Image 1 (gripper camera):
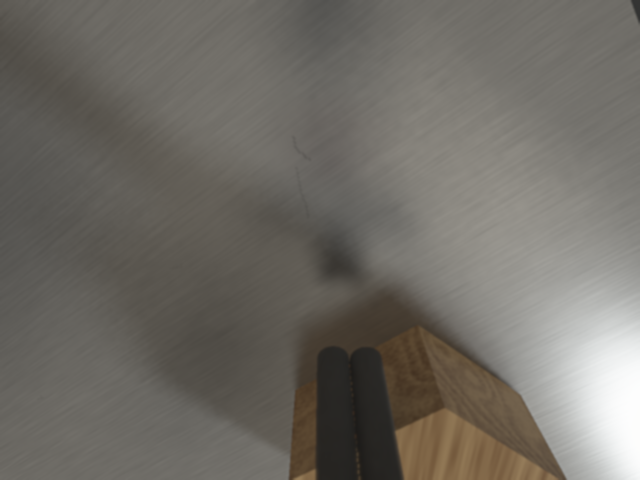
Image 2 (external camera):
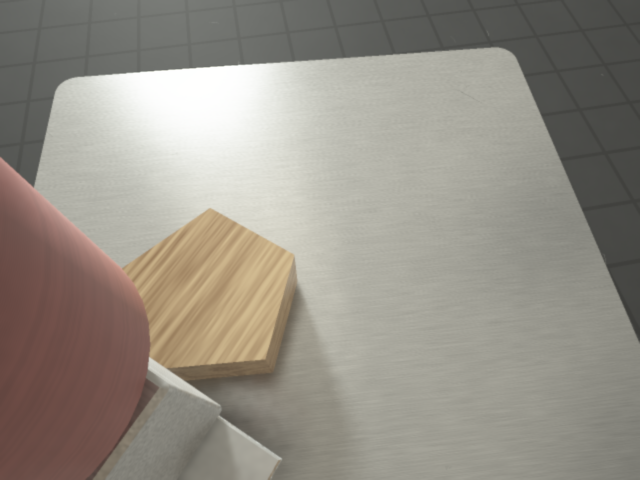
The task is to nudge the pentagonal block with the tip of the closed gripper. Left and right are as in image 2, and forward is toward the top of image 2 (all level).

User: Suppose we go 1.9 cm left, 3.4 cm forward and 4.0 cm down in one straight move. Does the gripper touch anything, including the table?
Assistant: Yes.
